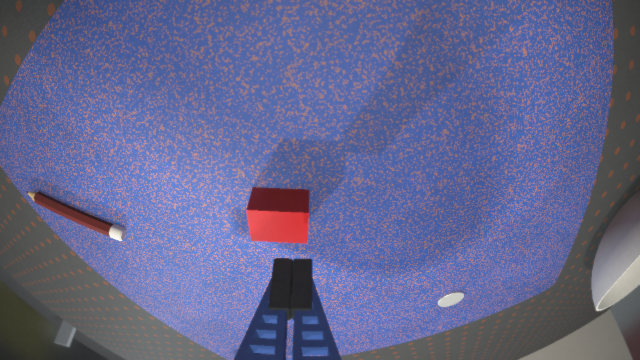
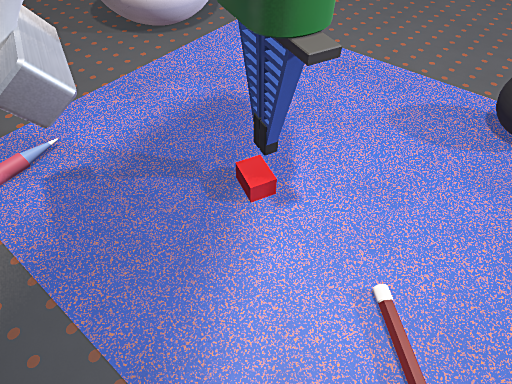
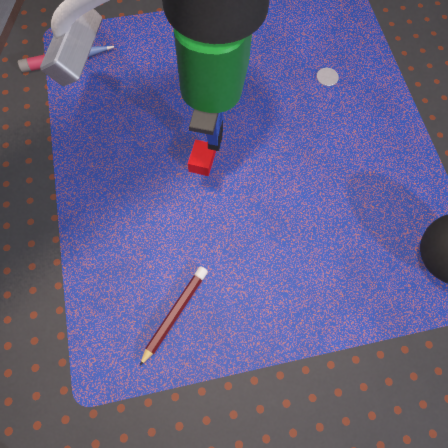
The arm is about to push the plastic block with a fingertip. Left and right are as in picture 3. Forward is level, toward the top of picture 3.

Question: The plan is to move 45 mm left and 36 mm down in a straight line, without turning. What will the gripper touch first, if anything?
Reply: The plastic block
